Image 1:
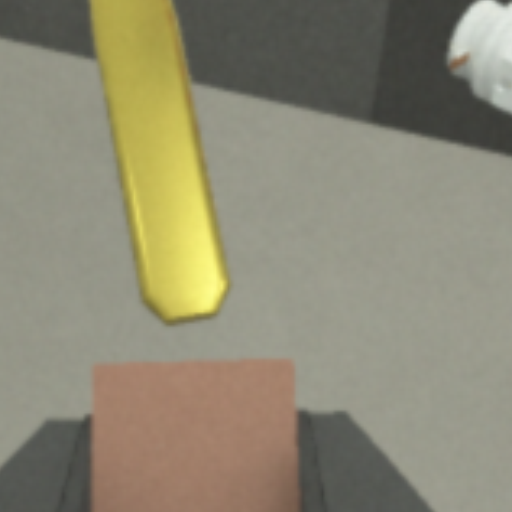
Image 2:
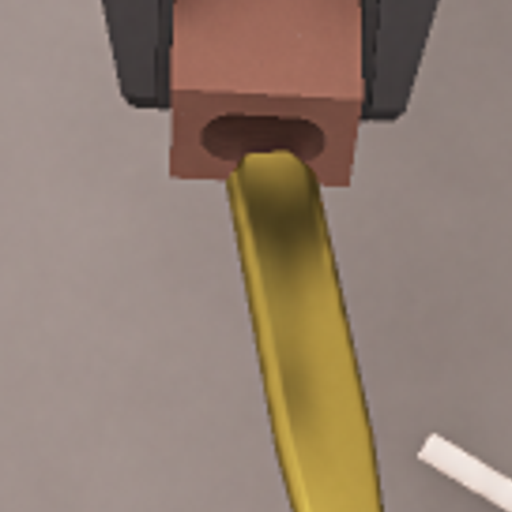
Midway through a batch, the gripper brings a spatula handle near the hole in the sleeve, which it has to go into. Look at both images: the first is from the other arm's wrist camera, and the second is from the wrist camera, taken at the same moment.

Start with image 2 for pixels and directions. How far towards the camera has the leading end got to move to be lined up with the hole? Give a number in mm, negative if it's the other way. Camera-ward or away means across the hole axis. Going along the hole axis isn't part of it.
-5.3
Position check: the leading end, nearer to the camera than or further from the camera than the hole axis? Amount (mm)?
5.3 mm nearer
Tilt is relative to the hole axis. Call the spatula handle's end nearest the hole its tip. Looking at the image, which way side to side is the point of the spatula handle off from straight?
Left
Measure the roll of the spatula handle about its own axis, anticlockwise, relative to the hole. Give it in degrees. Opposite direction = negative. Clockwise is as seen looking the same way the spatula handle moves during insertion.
0
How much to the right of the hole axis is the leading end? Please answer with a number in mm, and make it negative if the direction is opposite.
0.6
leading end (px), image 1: (191, 318)
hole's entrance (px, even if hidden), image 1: (195, 384)
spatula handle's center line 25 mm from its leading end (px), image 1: (162, 168)
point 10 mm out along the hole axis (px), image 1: (194, 322)
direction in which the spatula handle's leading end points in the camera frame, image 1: [0.17, 0.93, -0.31]
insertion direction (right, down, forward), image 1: [0.01, 0.95, -0.31]
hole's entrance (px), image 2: (263, 140)
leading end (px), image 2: (267, 159)
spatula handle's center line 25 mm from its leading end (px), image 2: (294, 296)
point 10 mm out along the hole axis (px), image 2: (263, 191)
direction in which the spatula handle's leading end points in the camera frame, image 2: [-0.17, -0.89, 0.42]
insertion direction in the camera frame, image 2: [-0.01, -0.90, 0.44]
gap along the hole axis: 8.4 mm
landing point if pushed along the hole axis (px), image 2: (267, 116)
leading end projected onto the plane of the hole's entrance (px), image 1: (192, 372)
